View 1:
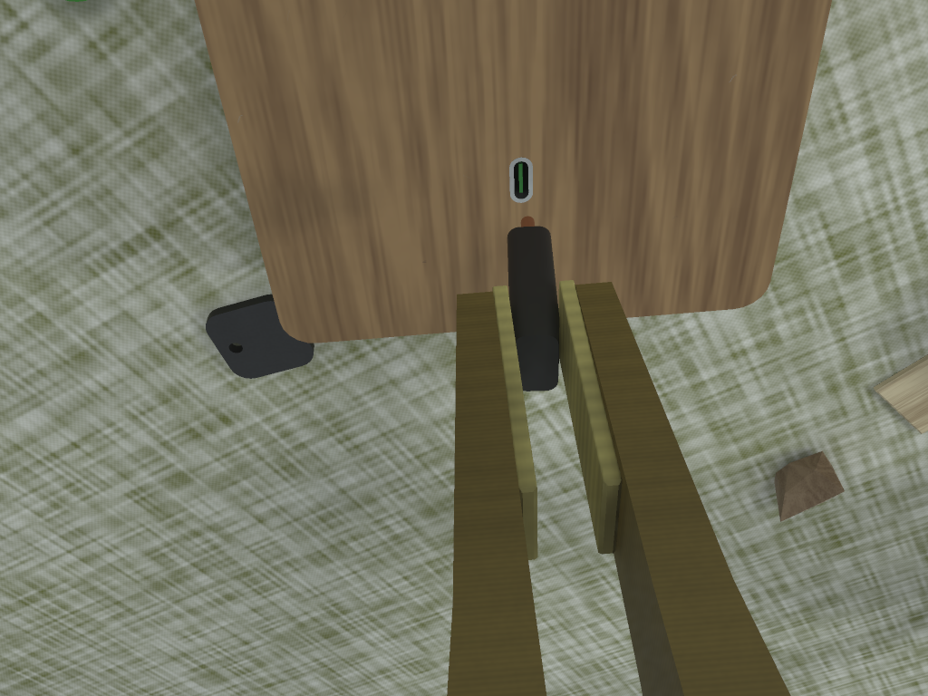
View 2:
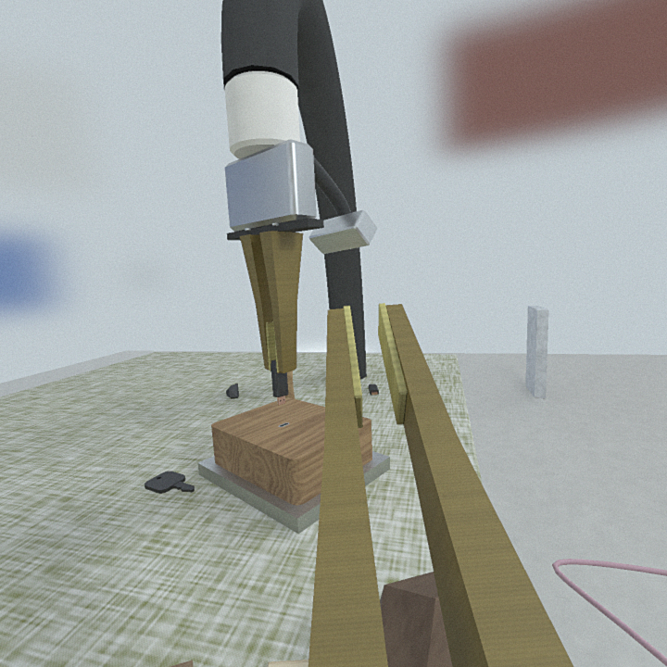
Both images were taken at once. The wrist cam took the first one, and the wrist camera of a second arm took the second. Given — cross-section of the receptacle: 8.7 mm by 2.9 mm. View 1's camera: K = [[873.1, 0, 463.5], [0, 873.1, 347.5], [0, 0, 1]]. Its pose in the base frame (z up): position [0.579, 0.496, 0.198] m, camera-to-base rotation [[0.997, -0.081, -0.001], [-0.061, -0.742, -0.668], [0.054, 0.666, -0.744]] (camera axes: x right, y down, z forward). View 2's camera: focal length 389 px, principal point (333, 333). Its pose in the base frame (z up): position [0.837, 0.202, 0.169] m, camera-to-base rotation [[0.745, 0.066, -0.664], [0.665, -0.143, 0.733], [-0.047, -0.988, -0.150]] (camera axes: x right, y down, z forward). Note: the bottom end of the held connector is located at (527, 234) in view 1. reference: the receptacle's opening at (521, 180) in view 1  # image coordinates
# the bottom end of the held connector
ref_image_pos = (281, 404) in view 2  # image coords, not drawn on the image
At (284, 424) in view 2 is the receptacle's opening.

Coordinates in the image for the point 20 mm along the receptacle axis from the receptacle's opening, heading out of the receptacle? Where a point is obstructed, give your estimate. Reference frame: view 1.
(532, 237)

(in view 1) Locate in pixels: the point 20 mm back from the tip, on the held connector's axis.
(532, 297)

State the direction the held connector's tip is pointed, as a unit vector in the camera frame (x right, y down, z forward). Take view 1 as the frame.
[0.02, -0.63, 0.78]

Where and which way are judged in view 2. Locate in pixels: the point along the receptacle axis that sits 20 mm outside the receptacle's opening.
(282, 402)

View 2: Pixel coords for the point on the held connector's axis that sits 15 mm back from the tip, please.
(280, 386)

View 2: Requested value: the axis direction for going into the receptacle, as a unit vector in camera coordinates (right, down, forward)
[0.05, 0.99, 0.15]

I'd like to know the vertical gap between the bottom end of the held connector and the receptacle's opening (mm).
18.4

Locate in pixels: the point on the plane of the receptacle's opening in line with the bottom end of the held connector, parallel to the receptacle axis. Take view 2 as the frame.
(283, 424)

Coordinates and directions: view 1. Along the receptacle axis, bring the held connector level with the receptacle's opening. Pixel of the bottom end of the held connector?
(518, 183)

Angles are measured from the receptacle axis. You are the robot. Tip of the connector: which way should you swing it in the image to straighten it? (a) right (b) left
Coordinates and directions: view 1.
b

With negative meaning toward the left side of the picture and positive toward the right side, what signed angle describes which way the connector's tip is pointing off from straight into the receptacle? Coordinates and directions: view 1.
+4°

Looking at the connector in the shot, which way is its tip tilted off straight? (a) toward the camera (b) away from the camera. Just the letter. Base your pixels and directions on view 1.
b

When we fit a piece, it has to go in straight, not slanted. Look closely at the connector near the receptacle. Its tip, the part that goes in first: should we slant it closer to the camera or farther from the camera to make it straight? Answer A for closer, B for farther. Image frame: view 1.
A

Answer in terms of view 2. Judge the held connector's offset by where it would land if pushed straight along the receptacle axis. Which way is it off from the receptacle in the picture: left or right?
Left

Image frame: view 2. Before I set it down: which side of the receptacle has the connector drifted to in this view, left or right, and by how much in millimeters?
Left, 0.8 millimeters
